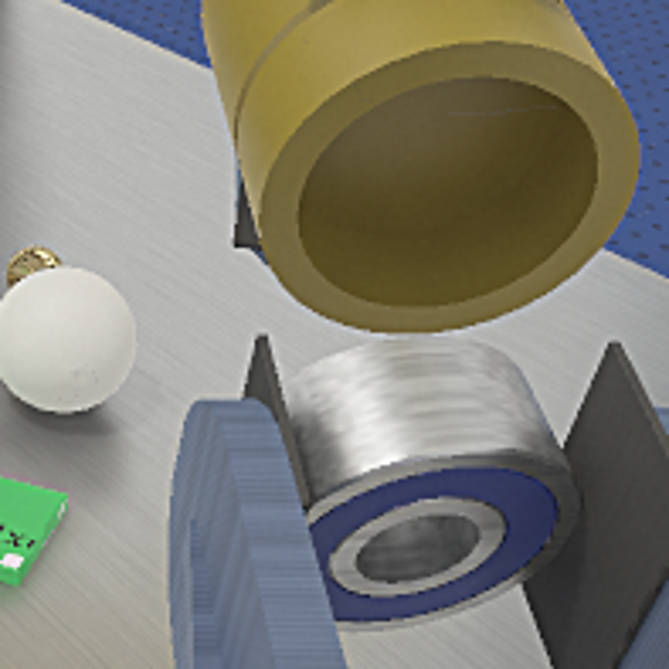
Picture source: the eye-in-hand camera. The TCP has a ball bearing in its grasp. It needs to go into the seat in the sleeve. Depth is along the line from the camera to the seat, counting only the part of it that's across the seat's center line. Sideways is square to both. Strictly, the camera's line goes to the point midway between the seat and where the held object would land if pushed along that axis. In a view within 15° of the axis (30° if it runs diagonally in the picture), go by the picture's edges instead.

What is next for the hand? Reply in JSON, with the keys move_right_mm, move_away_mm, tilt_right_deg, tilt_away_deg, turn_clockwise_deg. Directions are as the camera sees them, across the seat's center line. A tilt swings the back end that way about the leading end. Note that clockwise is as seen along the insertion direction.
{"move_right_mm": 11.4, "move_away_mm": -3.1, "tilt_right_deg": -3, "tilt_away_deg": -9, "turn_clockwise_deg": 0}

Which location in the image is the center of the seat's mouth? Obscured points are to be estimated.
[445, 199]

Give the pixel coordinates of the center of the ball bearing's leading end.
[372, 437]

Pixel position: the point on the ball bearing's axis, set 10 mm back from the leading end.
[416, 548]

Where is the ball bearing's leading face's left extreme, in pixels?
[225, 489]

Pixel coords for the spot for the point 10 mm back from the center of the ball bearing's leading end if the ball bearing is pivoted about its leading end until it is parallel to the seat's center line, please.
[404, 539]

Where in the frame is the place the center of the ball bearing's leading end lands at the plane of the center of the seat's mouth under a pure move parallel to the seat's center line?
[320, 271]

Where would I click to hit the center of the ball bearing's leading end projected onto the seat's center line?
[516, 363]

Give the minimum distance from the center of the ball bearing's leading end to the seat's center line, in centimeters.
1.19
